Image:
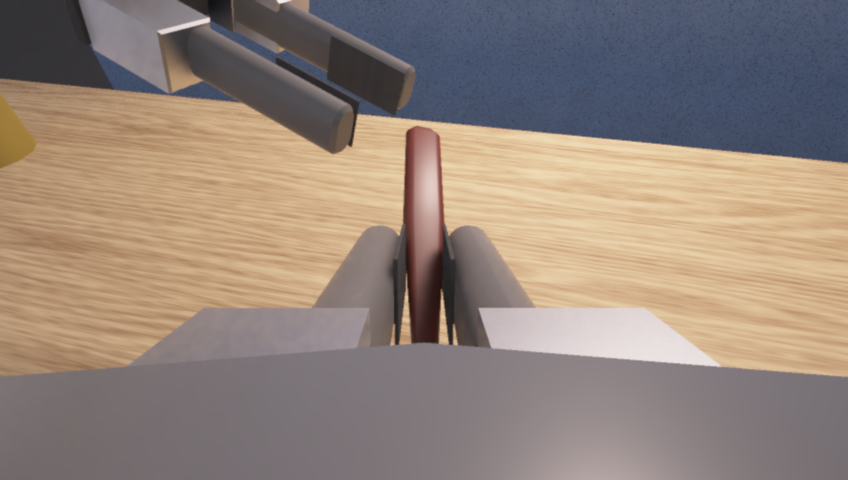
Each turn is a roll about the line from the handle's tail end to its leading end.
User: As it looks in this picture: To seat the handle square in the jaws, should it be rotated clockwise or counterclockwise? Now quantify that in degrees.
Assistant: counterclockwise, 15°

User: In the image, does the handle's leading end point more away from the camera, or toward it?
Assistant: away
